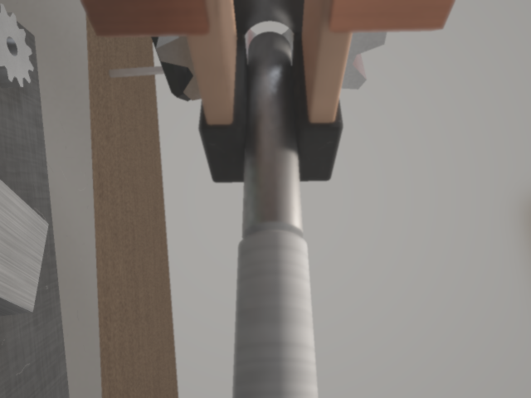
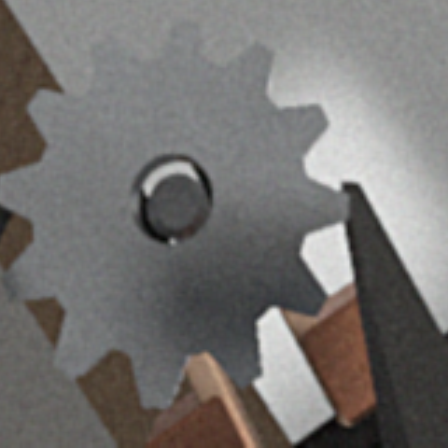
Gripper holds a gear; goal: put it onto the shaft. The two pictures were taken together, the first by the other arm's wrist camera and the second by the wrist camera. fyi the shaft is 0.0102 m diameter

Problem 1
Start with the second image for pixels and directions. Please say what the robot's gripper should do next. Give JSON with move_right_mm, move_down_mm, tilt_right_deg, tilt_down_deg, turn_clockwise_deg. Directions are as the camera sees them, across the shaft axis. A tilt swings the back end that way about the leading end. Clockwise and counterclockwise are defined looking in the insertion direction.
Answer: {"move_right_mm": -0.1, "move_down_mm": 0.0, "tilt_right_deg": 0, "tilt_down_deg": 0, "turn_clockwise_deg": 0}
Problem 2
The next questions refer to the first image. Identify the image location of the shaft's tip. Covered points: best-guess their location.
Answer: (269, 47)
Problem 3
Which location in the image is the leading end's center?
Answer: (269, 46)
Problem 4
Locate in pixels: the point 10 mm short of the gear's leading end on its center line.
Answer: (269, 22)
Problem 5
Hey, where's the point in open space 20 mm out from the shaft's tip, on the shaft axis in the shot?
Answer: (268, 1)
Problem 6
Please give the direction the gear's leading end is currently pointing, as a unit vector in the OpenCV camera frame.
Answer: [0.01, 0.84, -0.54]
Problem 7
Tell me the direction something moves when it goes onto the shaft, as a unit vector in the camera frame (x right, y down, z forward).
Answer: [0.01, 0.84, -0.54]
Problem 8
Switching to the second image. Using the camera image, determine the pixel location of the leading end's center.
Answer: (177, 204)
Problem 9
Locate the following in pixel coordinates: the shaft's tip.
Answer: (176, 204)
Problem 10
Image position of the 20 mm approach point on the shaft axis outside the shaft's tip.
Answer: (167, 194)
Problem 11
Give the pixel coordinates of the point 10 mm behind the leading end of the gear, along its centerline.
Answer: (173, 199)
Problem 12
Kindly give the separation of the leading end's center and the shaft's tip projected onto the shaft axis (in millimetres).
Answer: 0 mm
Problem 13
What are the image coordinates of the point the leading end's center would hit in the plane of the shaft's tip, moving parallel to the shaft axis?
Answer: (177, 204)
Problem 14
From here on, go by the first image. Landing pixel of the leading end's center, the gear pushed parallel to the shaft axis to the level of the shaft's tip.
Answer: (269, 47)
